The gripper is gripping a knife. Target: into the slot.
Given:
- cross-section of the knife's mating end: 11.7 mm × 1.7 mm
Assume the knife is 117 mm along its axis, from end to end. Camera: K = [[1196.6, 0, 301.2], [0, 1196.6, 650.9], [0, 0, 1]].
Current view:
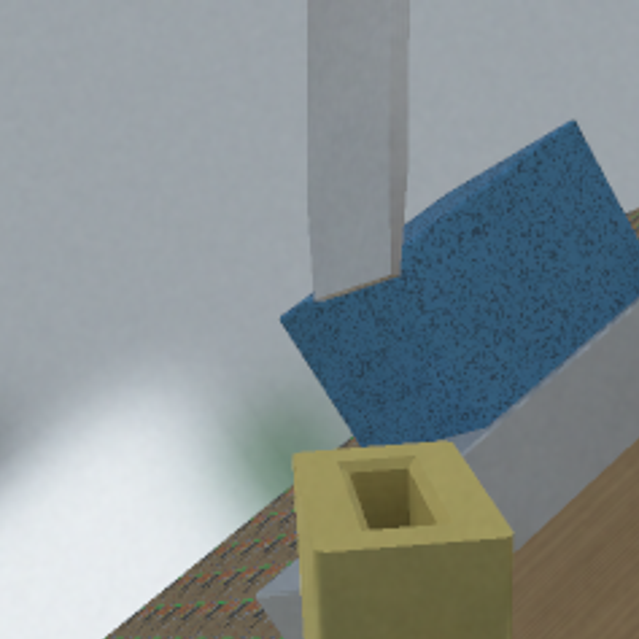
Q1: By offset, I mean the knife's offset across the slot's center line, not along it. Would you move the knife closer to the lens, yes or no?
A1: Yes

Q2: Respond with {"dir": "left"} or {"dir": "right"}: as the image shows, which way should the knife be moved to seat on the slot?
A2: {"dir": "right"}

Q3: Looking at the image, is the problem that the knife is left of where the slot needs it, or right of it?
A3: It's left of it.

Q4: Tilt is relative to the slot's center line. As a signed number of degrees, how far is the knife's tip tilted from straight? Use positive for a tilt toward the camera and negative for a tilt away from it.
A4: +21.0°

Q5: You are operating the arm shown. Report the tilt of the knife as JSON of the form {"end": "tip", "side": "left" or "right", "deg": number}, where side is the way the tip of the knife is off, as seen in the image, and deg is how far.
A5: {"end": "tip", "side": "left", "deg": 2.2}

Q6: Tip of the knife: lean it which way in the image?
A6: Right

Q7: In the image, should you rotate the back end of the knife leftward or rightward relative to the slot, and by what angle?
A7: Leftward, 2.2°
